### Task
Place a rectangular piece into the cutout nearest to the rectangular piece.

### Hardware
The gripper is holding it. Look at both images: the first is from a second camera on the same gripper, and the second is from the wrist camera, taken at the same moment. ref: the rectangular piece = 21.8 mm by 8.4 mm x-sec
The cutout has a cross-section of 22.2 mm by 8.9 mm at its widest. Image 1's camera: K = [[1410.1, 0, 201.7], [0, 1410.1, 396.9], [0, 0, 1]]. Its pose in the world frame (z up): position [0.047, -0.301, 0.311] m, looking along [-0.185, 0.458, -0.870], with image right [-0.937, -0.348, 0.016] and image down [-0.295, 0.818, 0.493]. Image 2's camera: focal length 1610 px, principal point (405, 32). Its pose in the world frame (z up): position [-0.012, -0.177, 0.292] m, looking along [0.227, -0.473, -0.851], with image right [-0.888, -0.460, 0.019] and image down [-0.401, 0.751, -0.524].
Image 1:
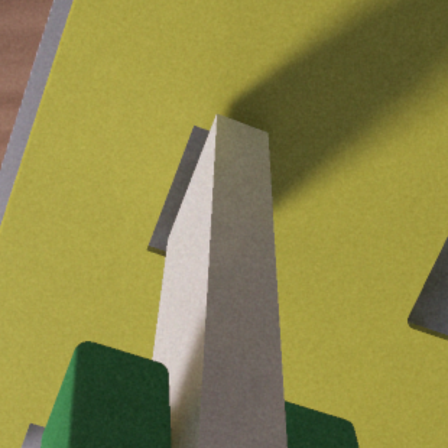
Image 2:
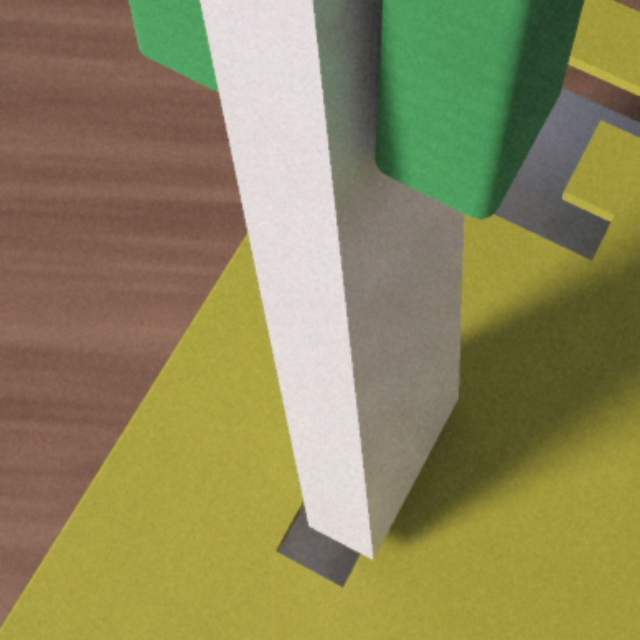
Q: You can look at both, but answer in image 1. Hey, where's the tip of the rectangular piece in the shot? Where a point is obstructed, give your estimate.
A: (217, 186)

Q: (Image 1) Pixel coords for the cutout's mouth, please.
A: (196, 198)

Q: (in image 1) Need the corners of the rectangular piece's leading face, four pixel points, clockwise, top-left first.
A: (216, 113), (268, 132), (217, 256), (168, 239)

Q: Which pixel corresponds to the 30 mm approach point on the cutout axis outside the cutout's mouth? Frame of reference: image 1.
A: (198, 277)

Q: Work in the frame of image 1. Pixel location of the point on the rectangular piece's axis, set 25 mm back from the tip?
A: (214, 243)

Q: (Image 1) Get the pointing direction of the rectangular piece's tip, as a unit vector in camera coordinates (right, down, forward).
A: [0.02, -0.45, 0.89]

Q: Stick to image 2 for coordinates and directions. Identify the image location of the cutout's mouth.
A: (355, 483)

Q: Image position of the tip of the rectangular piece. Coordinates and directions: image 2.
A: (385, 460)

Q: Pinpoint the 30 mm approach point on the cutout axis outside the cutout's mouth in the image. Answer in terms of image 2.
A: (352, 399)

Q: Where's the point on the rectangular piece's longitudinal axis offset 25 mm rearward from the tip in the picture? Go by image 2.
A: (379, 377)

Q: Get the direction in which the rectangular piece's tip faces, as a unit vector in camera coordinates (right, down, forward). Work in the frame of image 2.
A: [0.02, 0.57, 0.82]

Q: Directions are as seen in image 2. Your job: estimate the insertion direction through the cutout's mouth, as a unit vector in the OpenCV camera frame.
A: [-0.02, 0.52, 0.85]

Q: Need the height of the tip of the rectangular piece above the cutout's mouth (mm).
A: 1.9

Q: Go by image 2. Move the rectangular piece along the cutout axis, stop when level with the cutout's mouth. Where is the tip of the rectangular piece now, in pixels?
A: (385, 465)

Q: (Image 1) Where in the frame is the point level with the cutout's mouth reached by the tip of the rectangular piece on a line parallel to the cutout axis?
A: (216, 182)

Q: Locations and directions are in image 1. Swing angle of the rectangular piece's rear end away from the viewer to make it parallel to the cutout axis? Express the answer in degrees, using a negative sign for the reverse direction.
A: 3

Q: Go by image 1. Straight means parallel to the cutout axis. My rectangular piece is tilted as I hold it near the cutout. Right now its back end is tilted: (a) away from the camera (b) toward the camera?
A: b

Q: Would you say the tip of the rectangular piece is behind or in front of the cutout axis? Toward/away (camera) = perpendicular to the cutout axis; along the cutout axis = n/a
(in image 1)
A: In front

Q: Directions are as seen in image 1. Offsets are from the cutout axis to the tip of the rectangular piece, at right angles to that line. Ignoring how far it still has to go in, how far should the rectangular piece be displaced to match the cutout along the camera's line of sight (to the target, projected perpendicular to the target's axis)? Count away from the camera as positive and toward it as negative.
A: +2.5 mm

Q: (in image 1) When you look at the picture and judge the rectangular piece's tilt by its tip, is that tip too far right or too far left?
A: The tip is too far right.

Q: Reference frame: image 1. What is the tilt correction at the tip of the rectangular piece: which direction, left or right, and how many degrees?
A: Left, 2°

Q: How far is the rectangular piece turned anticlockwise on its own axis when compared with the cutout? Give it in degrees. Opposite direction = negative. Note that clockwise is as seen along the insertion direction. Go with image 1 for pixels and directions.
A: 0

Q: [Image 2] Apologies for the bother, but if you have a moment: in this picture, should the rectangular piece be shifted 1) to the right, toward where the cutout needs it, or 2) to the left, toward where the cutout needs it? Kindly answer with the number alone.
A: 2

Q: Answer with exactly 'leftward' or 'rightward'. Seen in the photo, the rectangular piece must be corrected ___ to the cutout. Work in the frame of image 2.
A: leftward

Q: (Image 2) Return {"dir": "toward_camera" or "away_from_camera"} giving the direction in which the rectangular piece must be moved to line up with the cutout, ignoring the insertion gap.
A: {"dir": "toward_camera"}

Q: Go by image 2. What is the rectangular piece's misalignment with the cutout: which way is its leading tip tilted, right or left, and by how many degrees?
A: Right, 2 degrees

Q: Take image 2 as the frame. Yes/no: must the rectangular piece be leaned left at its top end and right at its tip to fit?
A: no
